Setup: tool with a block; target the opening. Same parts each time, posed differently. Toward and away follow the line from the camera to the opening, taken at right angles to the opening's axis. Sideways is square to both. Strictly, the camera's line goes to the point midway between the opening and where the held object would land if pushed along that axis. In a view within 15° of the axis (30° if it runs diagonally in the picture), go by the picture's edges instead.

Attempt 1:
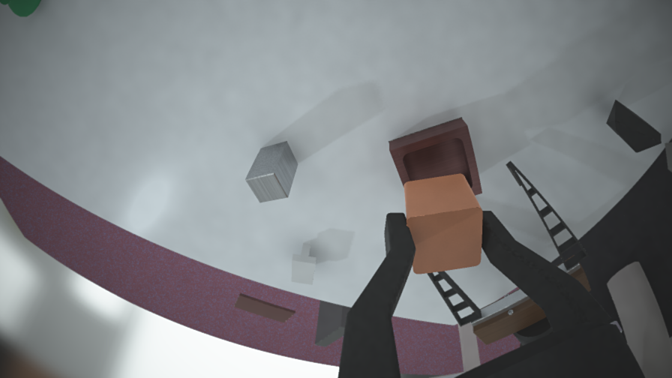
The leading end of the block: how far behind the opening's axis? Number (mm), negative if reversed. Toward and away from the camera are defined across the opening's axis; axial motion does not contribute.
8
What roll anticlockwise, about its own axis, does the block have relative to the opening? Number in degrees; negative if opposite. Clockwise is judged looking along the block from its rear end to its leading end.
-10
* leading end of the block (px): (436, 204)
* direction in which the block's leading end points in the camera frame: [0.18, -0.44, 0.88]

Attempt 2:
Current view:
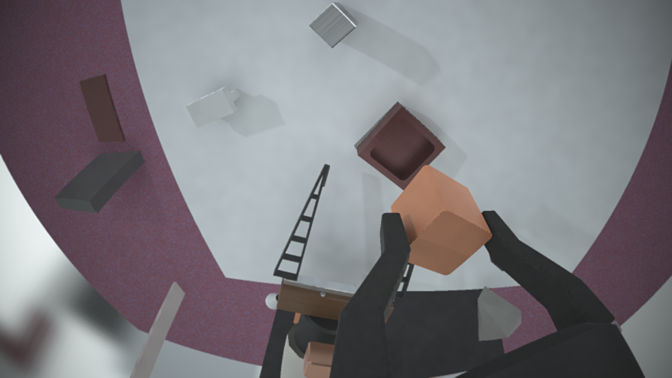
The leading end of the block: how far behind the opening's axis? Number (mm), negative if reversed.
4
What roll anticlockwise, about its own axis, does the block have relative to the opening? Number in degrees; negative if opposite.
10
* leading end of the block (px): (430, 199)
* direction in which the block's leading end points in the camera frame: [0.04, -0.59, 0.81]

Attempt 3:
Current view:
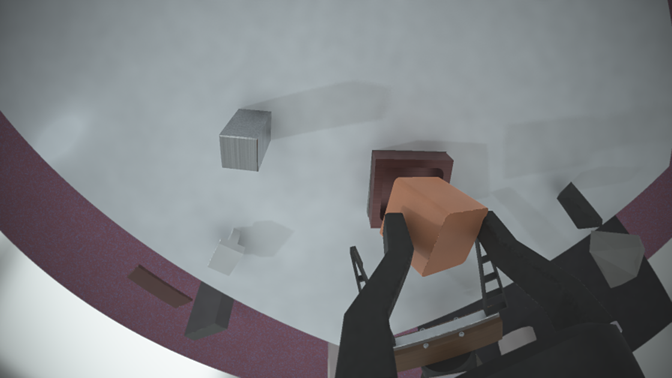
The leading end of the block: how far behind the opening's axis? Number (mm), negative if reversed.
-7
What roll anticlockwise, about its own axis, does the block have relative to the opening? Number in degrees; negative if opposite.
-11
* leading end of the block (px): (410, 205)
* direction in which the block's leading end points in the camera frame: [-0.43, -0.44, 0.79]

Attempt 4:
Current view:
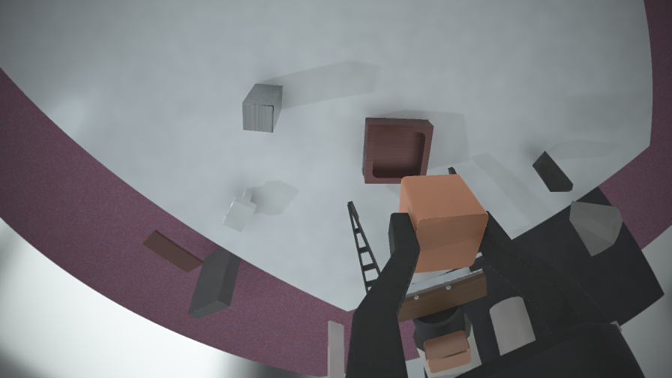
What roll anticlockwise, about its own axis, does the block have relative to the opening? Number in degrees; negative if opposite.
3
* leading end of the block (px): (429, 201)
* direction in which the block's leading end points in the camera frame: [0.00, -0.52, 0.85]
